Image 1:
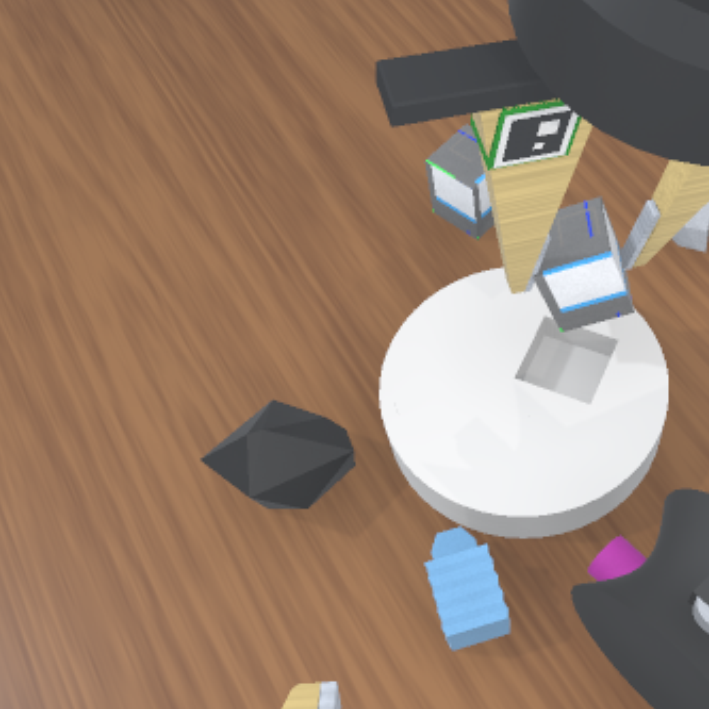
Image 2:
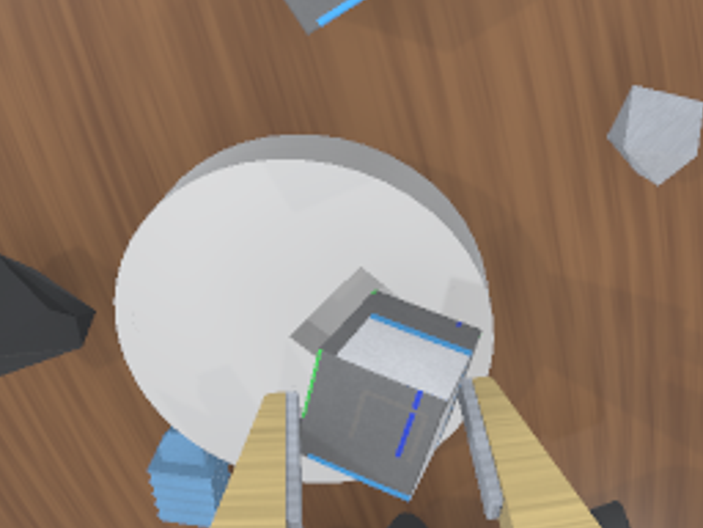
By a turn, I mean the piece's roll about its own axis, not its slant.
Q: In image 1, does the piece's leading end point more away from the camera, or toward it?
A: Away

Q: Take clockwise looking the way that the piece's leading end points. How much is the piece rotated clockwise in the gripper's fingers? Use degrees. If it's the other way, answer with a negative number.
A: 16.8

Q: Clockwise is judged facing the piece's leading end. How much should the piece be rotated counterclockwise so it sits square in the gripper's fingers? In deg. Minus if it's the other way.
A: -16.8
